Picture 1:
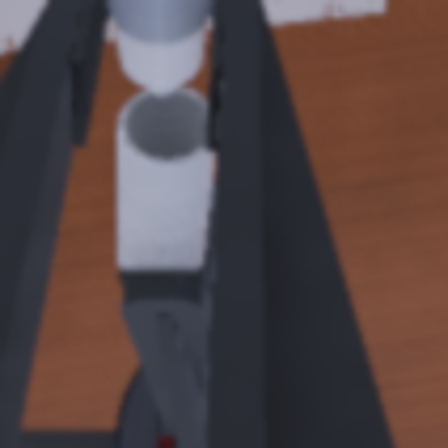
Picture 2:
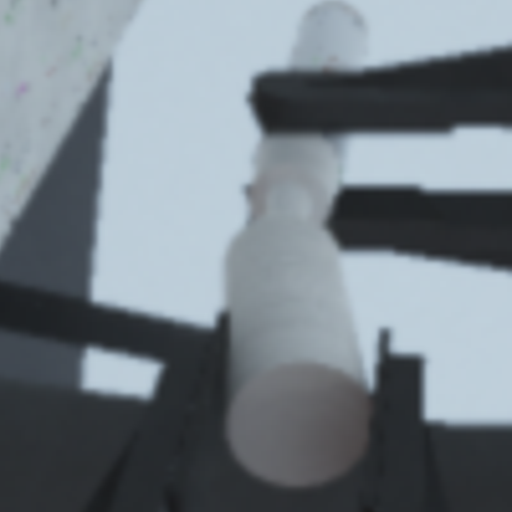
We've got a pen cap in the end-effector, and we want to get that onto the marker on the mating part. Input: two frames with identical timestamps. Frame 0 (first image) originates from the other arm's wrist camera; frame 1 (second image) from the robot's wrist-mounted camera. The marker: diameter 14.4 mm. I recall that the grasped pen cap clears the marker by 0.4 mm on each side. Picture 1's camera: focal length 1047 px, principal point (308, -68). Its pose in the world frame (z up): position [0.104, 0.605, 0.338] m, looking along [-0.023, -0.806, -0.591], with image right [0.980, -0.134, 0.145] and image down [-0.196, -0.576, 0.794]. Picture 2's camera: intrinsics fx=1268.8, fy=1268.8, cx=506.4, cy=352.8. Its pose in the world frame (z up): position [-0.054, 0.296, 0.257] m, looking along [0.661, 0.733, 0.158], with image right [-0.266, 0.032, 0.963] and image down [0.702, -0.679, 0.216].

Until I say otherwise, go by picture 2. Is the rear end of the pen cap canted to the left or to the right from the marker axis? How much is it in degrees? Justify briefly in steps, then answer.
Leading end at (282, 267)
30 mm back along its center line: (294, 367)
If it were straight, that would be at (256, 370)
The difference has a component of 36.4 px to the right
At about 8.03 px/mm, that's 36.4 / 8.03 = 4.5 mm
Its rear end leans asin(4.5 / 30) = 9° that way, so its leading end points to the left
=> Right, 9°
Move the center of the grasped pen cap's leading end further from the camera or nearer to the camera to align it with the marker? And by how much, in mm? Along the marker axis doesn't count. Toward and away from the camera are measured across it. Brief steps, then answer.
Picture 2: leading end at (282, 267), marker at (282, 227)
Picture 1: leading end at (168, 123), marker at (162, 83)
Let g be the gap along the axis, d the offset away from picture 2's camera, and s the offset to the right in picture 2
s ≈ 1.6 mm
In picture 2 it looks 5.6 mm out along the axis: 0.42 g + 0.91 d - 0.01 s = 5.6
In picture 1 it looks 6.9 mm out along the axis: 0.5 g - 0.08 d + 0.86 s = 6.9
Solving: g = 11.2 mm, d = 1.0 mm
=> Nearer, 1.0 mm
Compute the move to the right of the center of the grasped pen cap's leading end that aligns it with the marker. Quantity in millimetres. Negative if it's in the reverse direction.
-1.6
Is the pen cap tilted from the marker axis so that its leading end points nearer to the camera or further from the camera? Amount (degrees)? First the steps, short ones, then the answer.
If it were straight, the pen cap would be seen about 27° from end-on
It's seen about 25° from end-on
Its rear end leans 27 - 25 = 2° nearer to the camera, so its leading end points further from the camera
=> Further, 2°
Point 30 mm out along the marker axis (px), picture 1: (163, 162)
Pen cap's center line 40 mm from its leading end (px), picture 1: (161, 243)
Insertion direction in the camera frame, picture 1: [0.10, -0.61, -0.78]
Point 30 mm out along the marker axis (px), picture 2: (257, 318)
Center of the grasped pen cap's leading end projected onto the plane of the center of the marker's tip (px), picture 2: (290, 235)
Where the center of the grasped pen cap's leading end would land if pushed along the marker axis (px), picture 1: (168, 91)
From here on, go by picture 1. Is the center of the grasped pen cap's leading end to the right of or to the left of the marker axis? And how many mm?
Right, 1.0 mm
